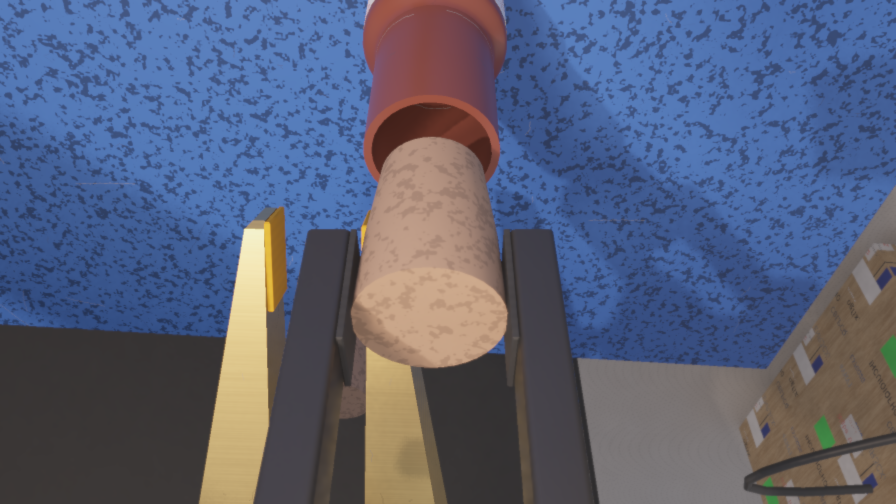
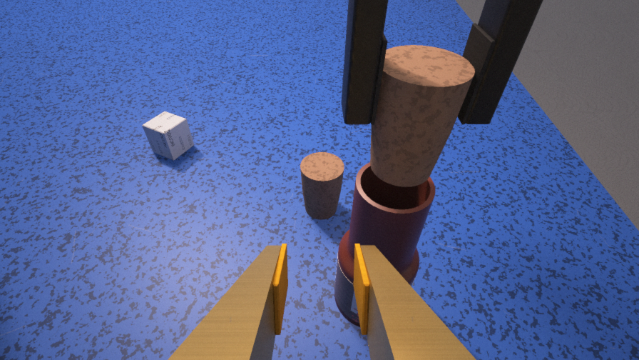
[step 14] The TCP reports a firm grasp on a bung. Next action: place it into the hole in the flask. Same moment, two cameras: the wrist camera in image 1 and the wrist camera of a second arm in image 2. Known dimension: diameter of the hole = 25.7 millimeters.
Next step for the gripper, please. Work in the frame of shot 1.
It's lined up and straight, so slide it straight in.
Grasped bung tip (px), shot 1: (432, 179)
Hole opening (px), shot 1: (431, 153)
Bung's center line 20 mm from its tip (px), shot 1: (431, 248)
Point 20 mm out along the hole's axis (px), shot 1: (429, 217)
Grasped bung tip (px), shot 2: (400, 165)
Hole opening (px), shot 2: (395, 183)
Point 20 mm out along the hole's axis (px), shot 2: (405, 139)
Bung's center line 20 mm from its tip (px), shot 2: (412, 117)
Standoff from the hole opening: 8.6 mm
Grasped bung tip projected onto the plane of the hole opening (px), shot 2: (396, 183)
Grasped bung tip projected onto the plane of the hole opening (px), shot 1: (433, 153)
